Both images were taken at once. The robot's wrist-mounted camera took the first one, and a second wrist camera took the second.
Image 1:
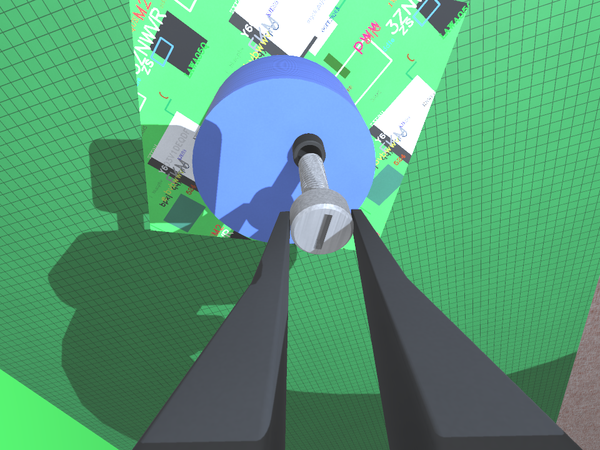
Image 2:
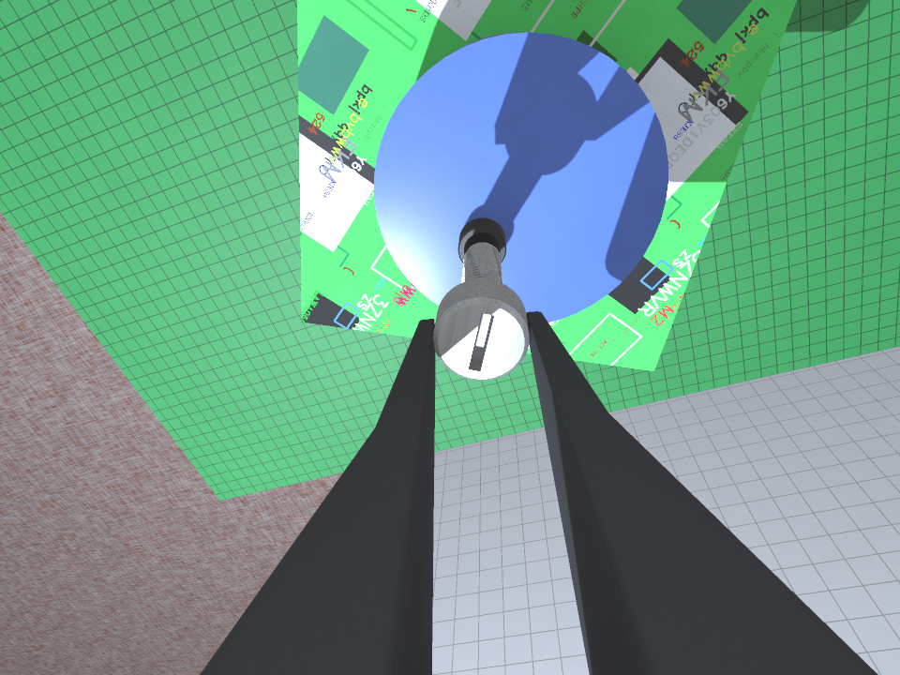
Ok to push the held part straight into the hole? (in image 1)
Yes. It's lined up and straight, so slide it straight in.
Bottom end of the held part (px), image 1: [310, 163]
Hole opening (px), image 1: [309, 156]
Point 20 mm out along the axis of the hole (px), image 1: [313, 180]
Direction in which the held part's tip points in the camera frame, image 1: [-0.06, -0.59, 0.81]
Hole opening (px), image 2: [482, 250]
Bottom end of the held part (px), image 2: [482, 258]
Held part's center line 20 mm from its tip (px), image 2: [481, 290]
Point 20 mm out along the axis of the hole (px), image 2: [481, 279]
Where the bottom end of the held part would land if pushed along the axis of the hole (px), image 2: [482, 250]
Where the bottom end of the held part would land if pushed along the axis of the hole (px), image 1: [309, 156]
